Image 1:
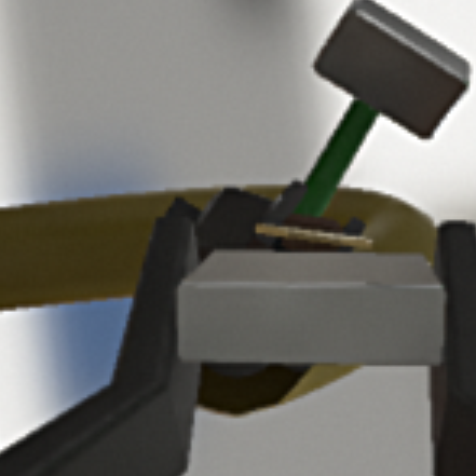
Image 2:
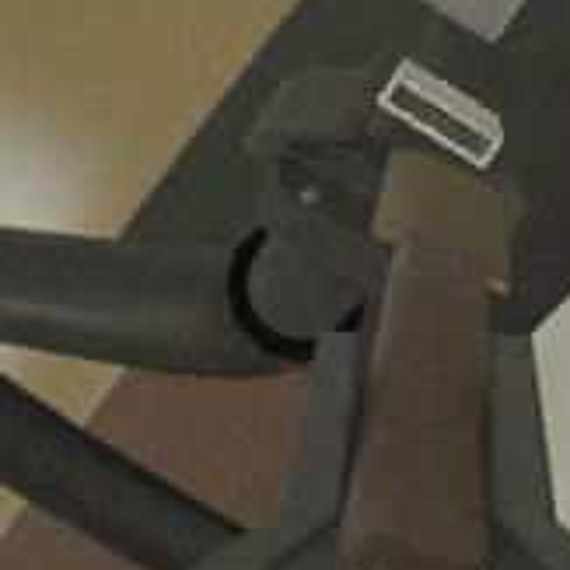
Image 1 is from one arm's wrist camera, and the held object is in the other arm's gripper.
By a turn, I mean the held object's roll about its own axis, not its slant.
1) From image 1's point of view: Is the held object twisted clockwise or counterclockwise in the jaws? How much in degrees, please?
25° counterclockwise

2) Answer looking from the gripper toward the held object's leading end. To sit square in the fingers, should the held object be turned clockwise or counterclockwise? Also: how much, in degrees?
25° counterclockwise

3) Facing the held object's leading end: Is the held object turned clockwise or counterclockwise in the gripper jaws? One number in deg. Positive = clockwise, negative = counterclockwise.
-25
